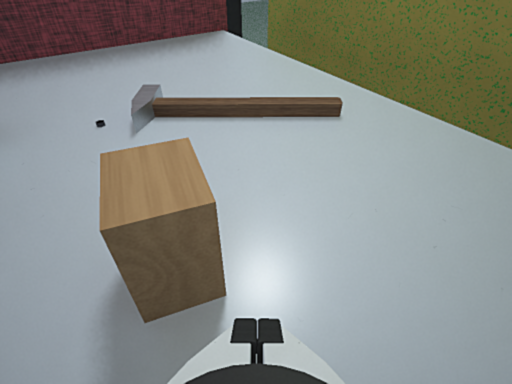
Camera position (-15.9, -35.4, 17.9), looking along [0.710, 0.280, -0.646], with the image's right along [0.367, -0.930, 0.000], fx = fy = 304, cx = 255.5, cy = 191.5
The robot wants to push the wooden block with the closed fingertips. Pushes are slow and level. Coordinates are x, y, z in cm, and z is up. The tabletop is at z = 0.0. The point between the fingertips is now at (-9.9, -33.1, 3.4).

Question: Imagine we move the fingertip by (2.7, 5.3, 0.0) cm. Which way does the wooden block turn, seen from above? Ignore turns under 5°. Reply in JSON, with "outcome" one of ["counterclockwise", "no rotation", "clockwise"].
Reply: {"outcome": "no rotation"}

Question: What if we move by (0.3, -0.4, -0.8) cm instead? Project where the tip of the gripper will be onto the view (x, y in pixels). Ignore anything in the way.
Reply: (267, 343)

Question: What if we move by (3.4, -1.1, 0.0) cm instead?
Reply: (298, 286)
